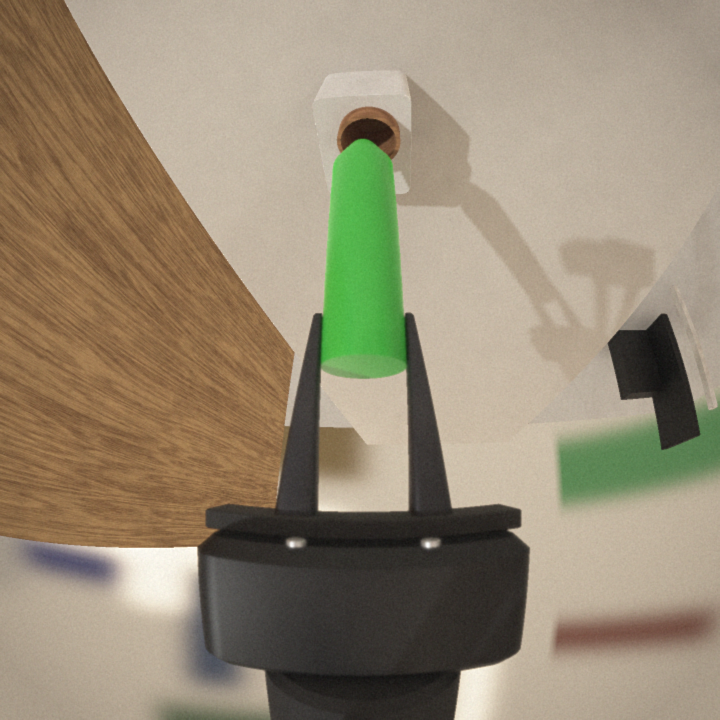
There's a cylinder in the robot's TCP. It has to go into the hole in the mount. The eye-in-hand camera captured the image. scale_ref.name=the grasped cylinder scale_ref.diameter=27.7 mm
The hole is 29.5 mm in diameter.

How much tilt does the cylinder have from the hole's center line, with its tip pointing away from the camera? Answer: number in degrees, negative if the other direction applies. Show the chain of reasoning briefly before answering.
Tip at x=362, y=148
50 mm back along its center line: x=363, y=221
If it were straight, that would be at x=356, y=209
The difference has a component of 12.0 px away from the camera
At about 1.88 px/mm, that's 12.0 / 1.88 = 6.4 mm
Its back end leans asin(6.4 / 50) = 7° that way, so its tip points towards the camera
Answer: -7

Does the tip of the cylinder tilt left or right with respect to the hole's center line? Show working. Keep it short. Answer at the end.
Tip at x=362, y=148
50 mm back along its center line: x=363, y=221
If it were straight, that would be at x=356, y=209
The difference has a component of 7.8 px right
At about 2.54 px/mm, that's 7.8 / 2.54 = 3.1 mm
Its back end leans asin(3.1 / 50) = 4° that way, so its tip points left
Answer: left

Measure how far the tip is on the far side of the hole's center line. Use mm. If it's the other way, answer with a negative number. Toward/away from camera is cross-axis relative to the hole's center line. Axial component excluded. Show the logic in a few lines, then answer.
Tip at x=362, y=148, hole at x=368, y=142
Gap along the axis ≈ 14.2 mm
Pushed straight in, it lands at x=364, y=136
Its miss has a component of 4.9 px towards the camera
Scale that way ≈ 1.58 px/mm
Offset = 4.9 / 1.58 = 3.1 mm
Answer: -3.1
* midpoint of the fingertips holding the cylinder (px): x=363, y=315
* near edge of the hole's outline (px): x=370, y=118
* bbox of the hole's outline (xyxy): [340, 118, 396, 164]
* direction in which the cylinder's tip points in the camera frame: [0.00, -0.95, 0.30]
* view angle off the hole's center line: 28°
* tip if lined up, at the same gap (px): x=367, y=154
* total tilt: 8°
